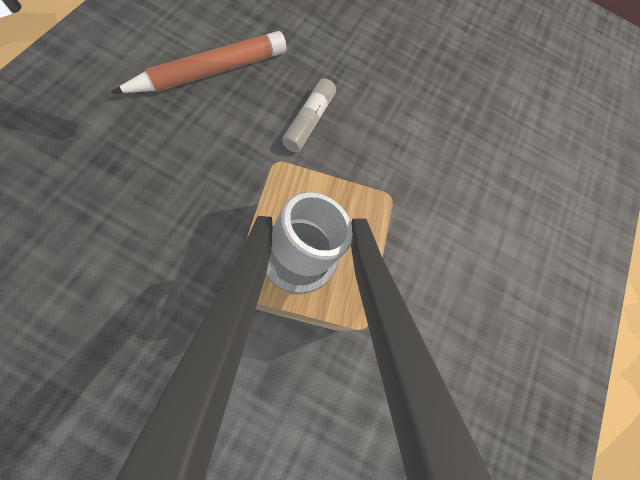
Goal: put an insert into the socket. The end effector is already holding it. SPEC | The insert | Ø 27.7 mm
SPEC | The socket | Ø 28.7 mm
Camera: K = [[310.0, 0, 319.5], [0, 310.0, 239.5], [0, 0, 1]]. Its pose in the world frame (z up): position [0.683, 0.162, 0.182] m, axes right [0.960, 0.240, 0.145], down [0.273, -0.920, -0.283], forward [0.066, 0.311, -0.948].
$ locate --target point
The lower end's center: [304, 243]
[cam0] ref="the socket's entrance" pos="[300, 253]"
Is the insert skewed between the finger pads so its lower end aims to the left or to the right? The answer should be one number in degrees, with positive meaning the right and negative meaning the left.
-21

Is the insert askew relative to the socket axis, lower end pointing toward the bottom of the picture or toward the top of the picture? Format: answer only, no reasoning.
down

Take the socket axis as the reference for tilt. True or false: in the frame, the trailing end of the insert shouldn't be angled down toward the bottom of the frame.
False

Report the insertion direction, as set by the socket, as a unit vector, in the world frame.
[0.00, 0.00, -1.00]

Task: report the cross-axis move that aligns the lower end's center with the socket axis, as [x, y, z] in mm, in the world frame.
[-0.2, 0.0, 0.0]

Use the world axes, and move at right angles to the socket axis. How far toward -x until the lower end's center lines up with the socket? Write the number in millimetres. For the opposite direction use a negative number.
0.2

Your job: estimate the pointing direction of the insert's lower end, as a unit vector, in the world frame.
[-0.19, -0.27, -0.94]

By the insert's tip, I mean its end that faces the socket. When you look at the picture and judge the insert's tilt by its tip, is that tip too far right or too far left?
The tip is too far left.
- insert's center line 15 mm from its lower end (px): [318, 223]
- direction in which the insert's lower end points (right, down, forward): [-0.38, 0.46, 0.80]

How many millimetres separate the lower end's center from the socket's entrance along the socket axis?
Hard to tell from nearly end-on: about 14 to 29 mm. A look from the side would settle it.
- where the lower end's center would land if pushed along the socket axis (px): [300, 253]
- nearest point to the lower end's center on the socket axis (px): [304, 243]
